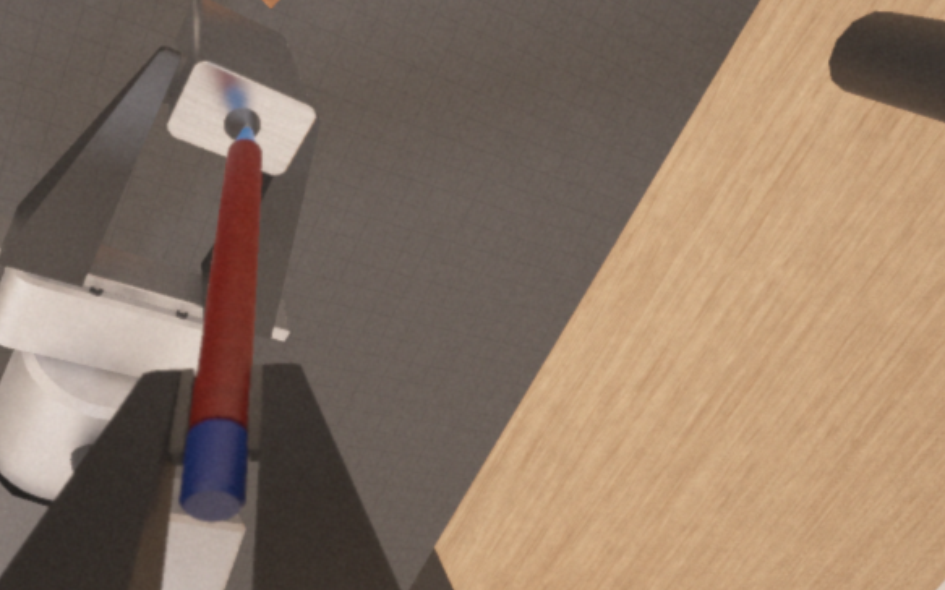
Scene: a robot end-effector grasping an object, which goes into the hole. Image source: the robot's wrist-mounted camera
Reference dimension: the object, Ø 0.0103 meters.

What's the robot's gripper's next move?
Tilt the object's back end 7.1 degrees right, pivoting on its leading end. Move the object 2 mm left. Then slide it straight in.

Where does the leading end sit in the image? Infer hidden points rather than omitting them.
x=247, y=124

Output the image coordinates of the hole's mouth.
x=242, y=124

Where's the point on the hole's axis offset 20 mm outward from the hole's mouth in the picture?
x=247, y=154

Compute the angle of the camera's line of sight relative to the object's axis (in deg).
27.2

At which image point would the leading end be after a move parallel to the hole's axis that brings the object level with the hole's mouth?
x=247, y=122

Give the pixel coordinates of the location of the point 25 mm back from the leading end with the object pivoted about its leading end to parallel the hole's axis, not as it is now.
x=254, y=162
